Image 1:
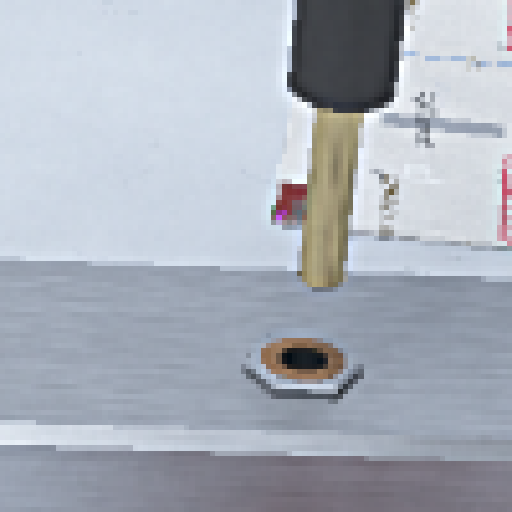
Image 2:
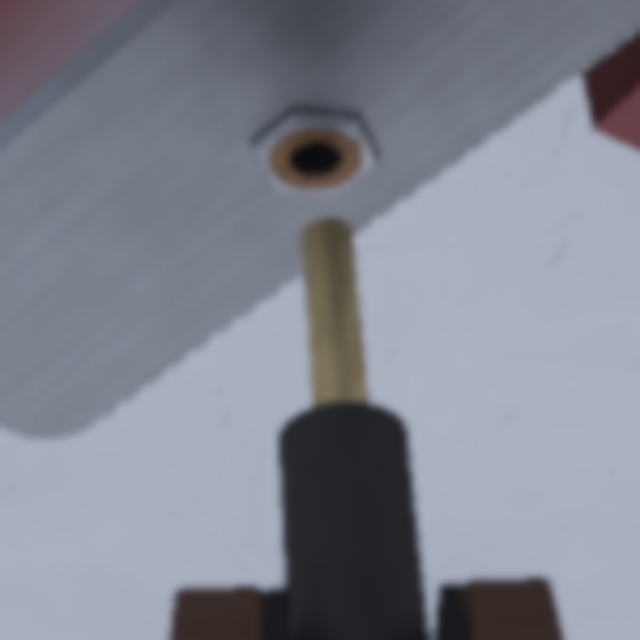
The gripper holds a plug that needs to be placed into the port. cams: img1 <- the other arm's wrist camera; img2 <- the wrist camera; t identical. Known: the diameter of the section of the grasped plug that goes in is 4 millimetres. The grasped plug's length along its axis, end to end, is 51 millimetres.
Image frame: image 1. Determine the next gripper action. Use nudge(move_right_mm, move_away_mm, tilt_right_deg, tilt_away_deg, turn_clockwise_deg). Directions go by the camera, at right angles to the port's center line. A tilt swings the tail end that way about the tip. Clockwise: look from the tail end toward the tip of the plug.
nudge(-0.9, -0.3, 0, 0, 0)
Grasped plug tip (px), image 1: (320, 282)
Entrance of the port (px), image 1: (303, 359)
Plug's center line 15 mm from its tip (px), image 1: (338, 121)
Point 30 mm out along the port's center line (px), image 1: (334, 36)
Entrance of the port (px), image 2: (315, 159)
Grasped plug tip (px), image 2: (326, 228)
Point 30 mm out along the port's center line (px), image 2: (337, 504)
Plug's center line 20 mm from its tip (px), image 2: (345, 464)
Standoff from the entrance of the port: 7.5 mm
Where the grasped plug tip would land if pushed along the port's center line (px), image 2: (321, 152)
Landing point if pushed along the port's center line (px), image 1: (313, 358)
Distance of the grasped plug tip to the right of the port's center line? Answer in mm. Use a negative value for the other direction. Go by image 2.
0.5
